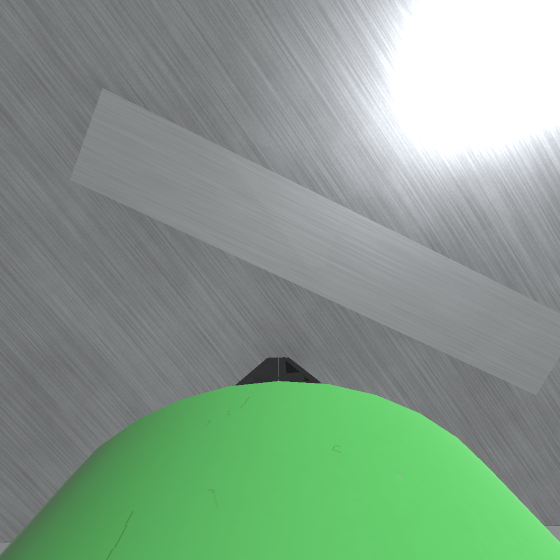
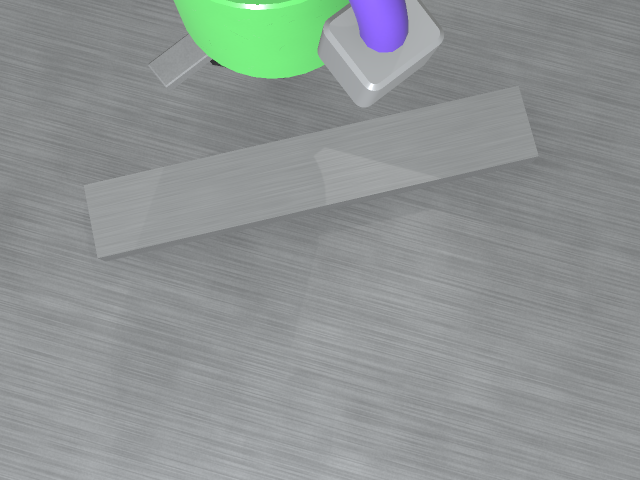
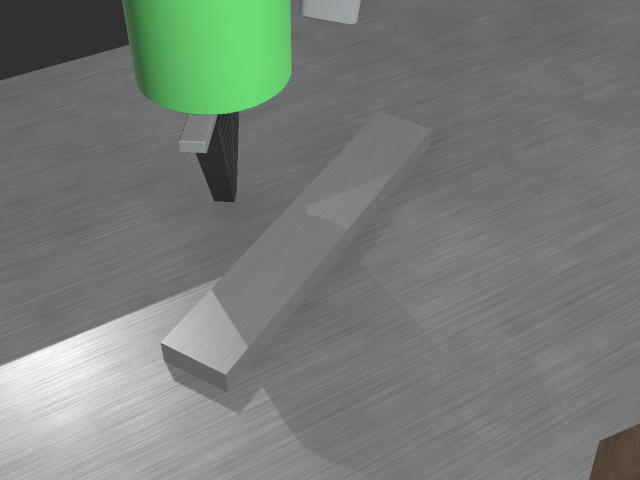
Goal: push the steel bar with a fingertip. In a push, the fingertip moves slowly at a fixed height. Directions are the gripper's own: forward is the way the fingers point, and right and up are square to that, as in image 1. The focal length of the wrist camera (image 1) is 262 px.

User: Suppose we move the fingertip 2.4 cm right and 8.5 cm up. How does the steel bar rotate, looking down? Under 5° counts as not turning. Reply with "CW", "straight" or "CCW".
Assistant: CW

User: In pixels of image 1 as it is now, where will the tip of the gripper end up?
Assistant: (336, 158)

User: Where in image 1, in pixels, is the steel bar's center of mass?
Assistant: (334, 254)

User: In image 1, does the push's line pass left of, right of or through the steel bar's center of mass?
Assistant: Left of it
